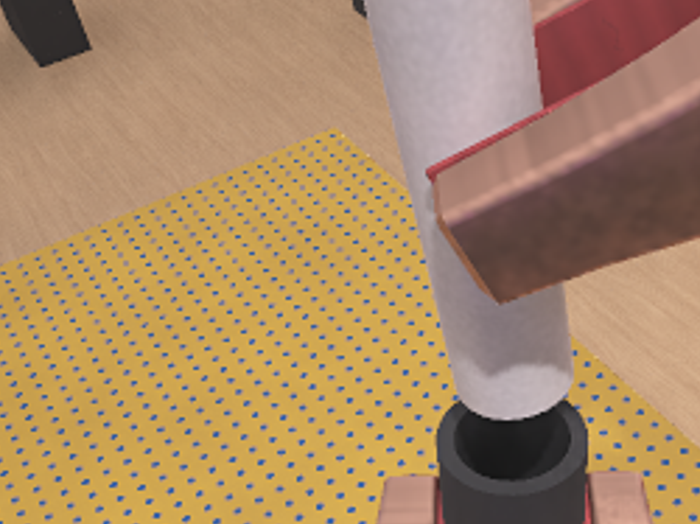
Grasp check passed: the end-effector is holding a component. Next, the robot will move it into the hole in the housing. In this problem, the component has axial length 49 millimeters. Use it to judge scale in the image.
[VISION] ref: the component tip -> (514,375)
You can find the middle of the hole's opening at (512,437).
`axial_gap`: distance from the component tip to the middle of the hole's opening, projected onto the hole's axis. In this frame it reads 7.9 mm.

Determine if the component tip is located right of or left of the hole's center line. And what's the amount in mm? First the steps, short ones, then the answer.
Tip at (514,375), hole at (512,437)
Gap along the axis ≈ 7.9 mm
Pushed straight in, it lands at (515,434)
Its miss has a component of 3.5 px right
Scale that way ≈ 10.25 px/mm
Offset = 3.5 / 10.25 = 0.3 mm
=> 0.3 mm right

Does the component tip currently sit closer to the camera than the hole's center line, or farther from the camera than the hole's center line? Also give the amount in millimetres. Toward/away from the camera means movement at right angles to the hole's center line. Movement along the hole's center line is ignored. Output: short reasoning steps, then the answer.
Tip at (514,375), hole at (512,437)
Gap along the axis ≈ 7.9 mm
Pushed straight in, it lands at (515,434)
Its miss has a component of 2.5 px farther from the camera
Scale that way ≈ 7.42 px/mm
Offset = 2.5 / 7.42 = 0.3 mm
=> 0.3 mm farther

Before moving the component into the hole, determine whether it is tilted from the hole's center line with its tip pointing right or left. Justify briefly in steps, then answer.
Tip at (514,375)
30 mm back along its center line: (461,81)
If it were straight, that would be at (508,72)
The difference has a component of 47.1 px left
At about 13.82 px/mm, that's 47.1 / 13.82 = 3.4 mm
Its back end leans asin(3.4 / 30) = 7° that way, so its tip points right
=> Right
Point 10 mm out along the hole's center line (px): (510,361)
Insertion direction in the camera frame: [0.03, 0.69, 0.72]
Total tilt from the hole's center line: 7°
